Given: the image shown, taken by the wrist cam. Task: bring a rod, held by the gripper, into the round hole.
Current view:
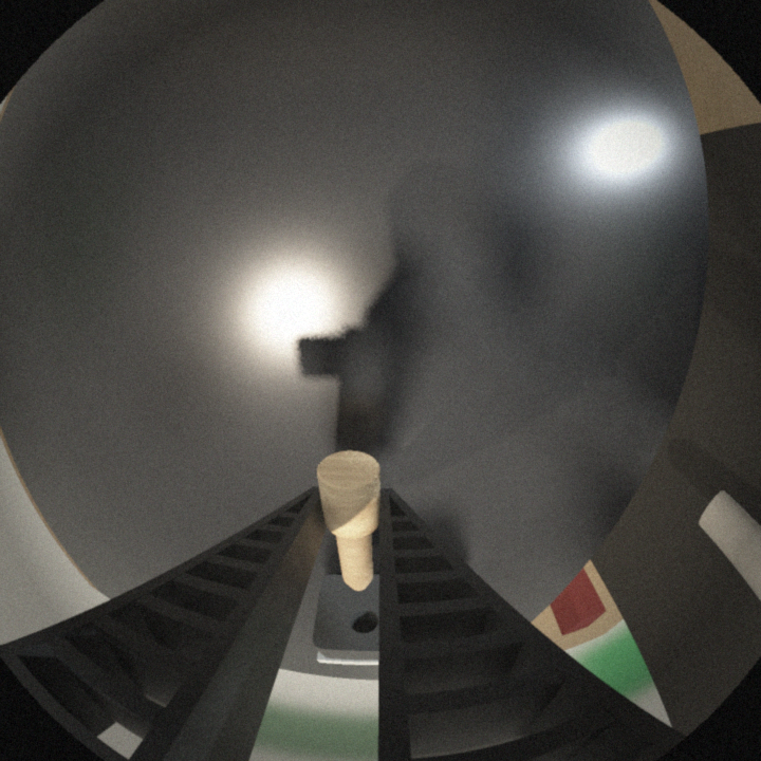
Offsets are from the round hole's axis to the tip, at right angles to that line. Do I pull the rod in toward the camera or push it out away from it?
Pull it in toward the camera, 7.1 mm.

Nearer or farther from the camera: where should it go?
nearer

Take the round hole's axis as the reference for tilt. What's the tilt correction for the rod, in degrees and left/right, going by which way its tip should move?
4° right

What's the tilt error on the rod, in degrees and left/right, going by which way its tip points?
4° left

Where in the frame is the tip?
(358, 583)

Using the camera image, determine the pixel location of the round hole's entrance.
(363, 621)

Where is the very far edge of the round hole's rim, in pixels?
(360, 609)

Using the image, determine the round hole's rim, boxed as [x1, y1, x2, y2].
[349, 609, 378, 633]

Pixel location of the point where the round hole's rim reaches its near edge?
(367, 632)

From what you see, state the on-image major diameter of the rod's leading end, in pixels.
17 px

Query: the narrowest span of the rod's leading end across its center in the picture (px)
13 px

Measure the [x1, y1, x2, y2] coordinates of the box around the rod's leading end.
[350, 577, 367, 590]

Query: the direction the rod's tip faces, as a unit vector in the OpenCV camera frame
[0.00, 0.94, 0.34]

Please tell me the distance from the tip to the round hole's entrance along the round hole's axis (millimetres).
26.4 mm

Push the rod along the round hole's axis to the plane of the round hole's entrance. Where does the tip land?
(365, 608)

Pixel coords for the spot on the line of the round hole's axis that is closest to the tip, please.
(356, 598)
